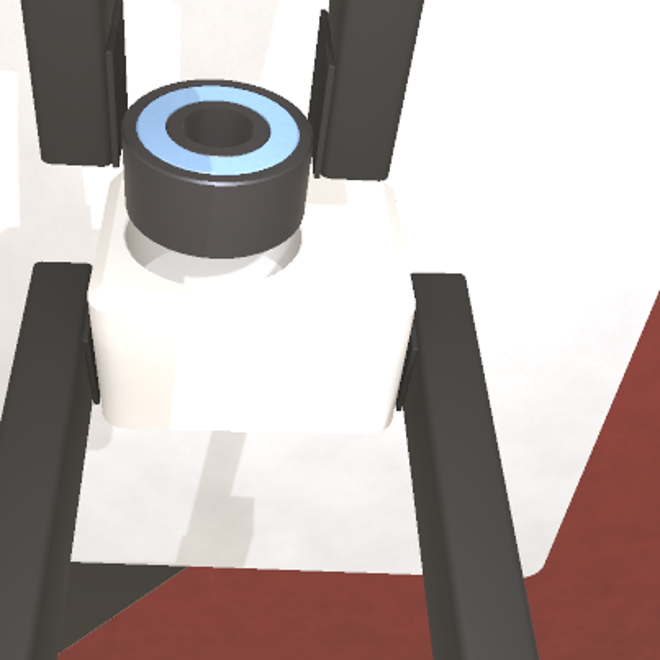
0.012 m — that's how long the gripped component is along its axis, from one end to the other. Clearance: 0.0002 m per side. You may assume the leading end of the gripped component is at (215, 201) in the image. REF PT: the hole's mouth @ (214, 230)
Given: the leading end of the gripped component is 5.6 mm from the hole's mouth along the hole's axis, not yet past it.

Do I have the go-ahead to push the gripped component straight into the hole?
Not yet. Tilt the gripped component's rear end 2° away from the camera, pivoting on its leading end. Move the gripped component 0.06 cm away from the camera. Then slide it straight in.

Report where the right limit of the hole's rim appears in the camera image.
(301, 231)

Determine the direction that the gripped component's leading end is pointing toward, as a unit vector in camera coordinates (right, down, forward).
[-0.08, 0.66, 0.75]

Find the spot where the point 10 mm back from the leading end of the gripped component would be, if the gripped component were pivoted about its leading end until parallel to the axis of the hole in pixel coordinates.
(215, 140)

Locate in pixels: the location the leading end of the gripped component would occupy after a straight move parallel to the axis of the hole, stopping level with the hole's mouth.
(215, 233)
